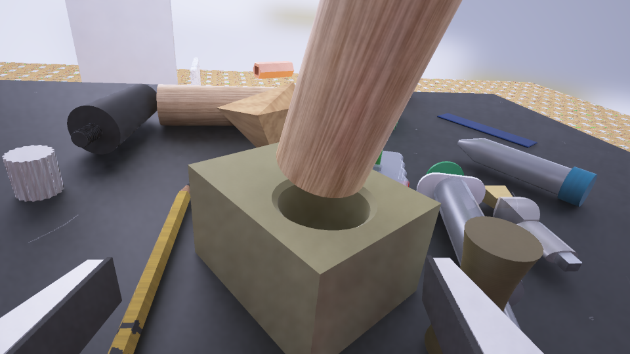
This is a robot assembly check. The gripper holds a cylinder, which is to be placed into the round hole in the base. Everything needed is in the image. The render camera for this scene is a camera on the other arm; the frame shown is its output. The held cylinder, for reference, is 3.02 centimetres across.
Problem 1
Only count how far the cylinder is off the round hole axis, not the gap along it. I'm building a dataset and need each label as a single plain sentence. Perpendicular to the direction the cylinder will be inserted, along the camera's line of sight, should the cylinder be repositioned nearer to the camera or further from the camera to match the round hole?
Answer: It should be repositioned nearer to the camera.

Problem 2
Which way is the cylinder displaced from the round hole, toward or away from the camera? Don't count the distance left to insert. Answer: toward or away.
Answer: away

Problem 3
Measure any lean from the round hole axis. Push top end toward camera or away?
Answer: away

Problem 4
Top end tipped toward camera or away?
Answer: toward

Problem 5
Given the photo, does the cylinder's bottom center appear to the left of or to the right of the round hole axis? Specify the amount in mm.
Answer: 2 mm left

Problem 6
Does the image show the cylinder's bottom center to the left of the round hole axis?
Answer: Yes

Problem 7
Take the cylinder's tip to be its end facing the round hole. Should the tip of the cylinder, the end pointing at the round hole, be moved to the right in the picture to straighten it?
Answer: Yes

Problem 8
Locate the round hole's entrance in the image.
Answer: (324, 198)

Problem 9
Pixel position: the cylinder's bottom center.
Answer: (322, 163)

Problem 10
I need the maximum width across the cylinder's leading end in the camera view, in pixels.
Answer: 93

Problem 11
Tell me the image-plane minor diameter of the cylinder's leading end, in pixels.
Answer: 58

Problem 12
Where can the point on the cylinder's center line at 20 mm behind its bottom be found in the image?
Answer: (342, 112)

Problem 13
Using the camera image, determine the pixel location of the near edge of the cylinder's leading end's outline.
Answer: (315, 194)

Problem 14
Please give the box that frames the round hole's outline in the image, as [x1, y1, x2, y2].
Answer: [277, 176, 371, 226]

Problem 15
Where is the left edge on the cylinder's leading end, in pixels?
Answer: (276, 150)

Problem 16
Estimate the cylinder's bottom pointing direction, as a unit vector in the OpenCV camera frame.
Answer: [-0.29, 0.71, 0.65]

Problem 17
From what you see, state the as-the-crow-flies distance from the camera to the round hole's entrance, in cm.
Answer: 12.2 cm

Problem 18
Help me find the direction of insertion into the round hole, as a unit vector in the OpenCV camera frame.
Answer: [-0.09, 0.89, 0.46]

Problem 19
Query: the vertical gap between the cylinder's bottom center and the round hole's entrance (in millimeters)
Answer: 12

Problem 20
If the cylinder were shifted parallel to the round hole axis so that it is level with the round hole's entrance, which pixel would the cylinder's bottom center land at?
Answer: (318, 196)

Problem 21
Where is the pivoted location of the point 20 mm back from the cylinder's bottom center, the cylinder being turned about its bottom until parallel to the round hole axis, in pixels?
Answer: (328, 102)
